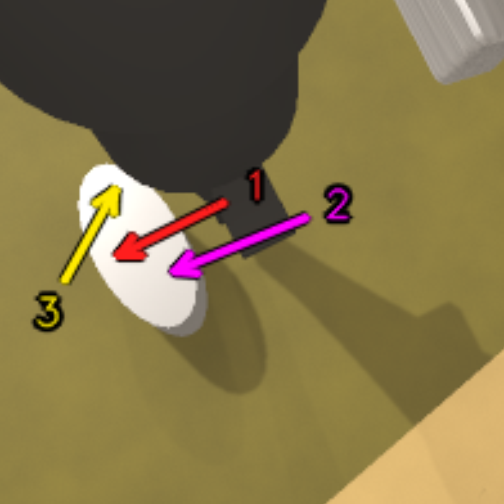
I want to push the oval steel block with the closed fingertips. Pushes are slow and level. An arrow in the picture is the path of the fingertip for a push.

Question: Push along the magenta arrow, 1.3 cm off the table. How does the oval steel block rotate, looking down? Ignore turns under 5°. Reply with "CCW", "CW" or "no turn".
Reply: CW

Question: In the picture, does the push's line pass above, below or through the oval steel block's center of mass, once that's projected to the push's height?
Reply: Below it

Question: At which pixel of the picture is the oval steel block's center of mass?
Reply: (146, 254)

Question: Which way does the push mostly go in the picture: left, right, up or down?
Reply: left

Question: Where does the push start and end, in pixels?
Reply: From (305, 217) to (174, 271)
